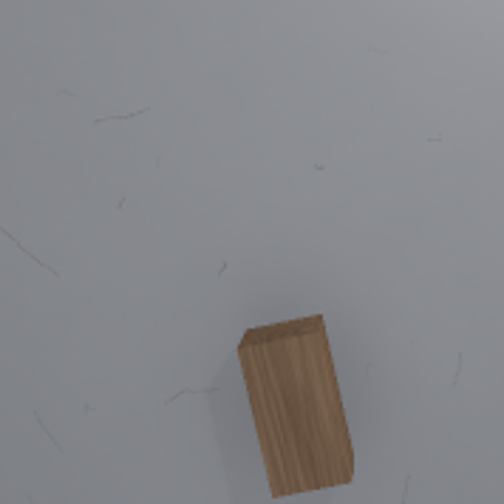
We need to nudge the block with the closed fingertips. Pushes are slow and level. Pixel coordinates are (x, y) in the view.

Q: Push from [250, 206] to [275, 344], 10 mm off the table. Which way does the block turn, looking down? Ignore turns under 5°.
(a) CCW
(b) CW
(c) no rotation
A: c
